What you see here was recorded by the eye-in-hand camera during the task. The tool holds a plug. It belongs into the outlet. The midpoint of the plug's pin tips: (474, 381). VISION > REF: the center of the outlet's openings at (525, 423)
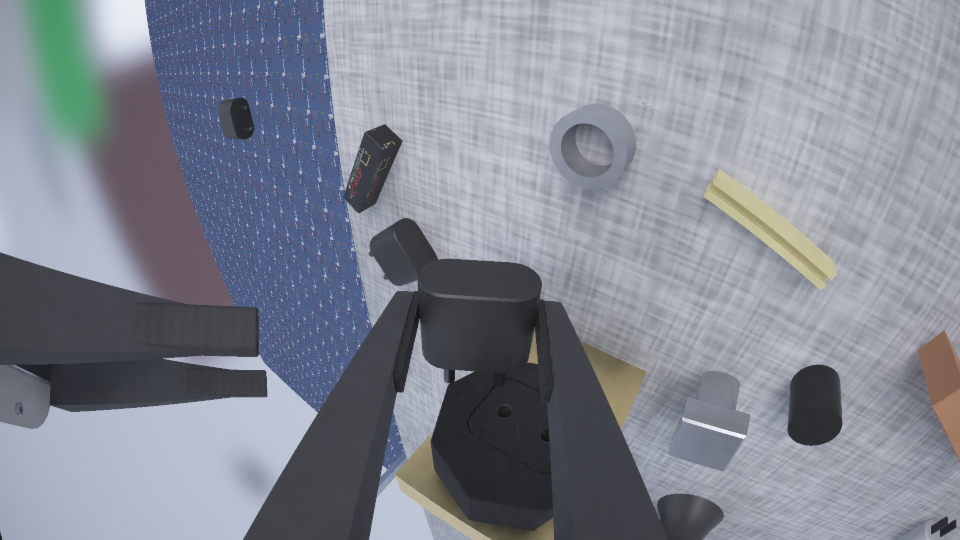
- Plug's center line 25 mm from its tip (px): (476, 336)
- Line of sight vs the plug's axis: 38°
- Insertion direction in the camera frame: [-0.04, 0.77, 0.64]
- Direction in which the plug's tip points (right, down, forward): [-0.05, 0.81, 0.58]
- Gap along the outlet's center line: 5.2 mm
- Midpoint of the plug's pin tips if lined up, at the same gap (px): (527, 416)
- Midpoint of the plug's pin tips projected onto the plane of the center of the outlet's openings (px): (473, 388)
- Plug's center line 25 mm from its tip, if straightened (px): (476, 339)
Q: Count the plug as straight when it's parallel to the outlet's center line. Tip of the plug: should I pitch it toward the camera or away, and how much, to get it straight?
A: Away, 4°
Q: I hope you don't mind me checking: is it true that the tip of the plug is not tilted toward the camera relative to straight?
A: No
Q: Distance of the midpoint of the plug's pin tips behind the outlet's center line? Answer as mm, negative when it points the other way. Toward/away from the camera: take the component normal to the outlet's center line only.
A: 12.0
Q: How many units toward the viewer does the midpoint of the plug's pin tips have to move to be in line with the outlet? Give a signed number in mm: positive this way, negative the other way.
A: 12.0
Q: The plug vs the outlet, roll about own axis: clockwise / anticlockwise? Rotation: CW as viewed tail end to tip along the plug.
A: Anticlockwise
